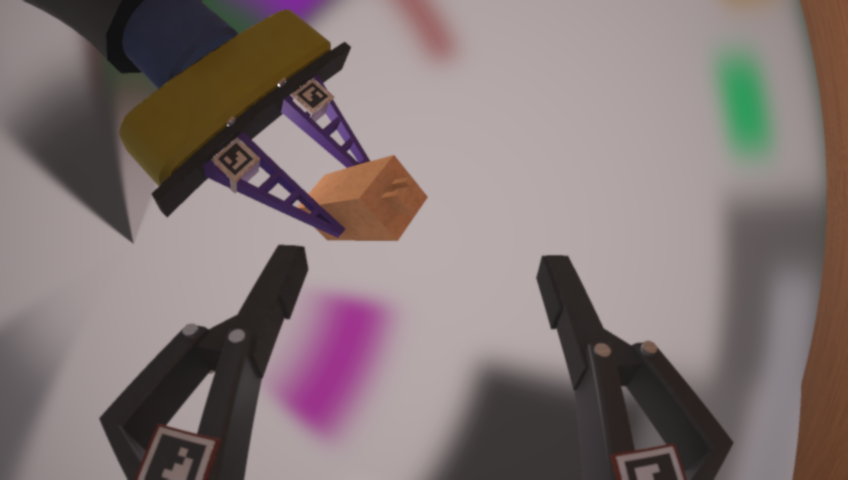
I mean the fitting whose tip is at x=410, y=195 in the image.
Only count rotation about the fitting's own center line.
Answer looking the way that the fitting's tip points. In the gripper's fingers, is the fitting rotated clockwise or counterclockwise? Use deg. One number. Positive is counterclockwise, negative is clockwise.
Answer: -4

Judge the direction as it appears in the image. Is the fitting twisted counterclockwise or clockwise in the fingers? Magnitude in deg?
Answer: 4 degrees counterclockwise
